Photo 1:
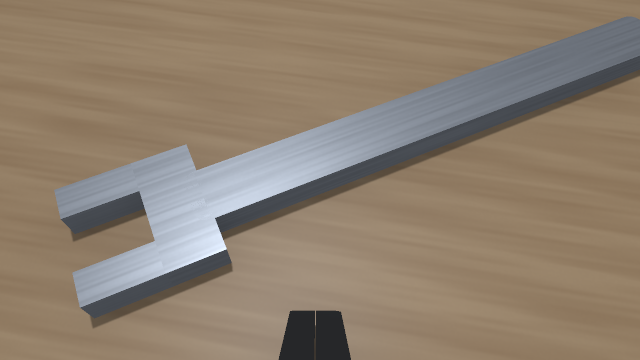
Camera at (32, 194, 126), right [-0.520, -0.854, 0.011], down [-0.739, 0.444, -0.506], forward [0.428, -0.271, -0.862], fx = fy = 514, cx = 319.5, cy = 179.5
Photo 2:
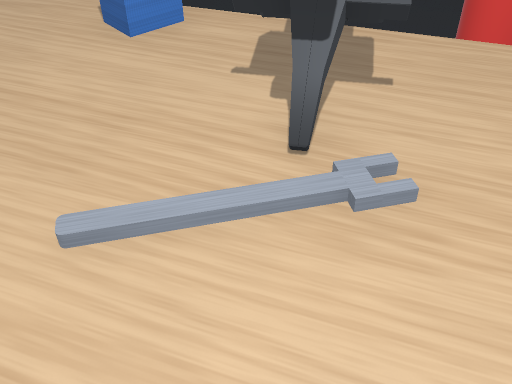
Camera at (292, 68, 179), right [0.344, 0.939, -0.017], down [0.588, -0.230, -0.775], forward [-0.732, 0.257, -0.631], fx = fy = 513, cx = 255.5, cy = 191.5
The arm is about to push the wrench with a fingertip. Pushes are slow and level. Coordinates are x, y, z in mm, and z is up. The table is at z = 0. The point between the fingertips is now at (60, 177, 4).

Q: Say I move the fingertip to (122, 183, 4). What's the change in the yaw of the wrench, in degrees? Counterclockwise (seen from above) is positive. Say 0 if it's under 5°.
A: -20
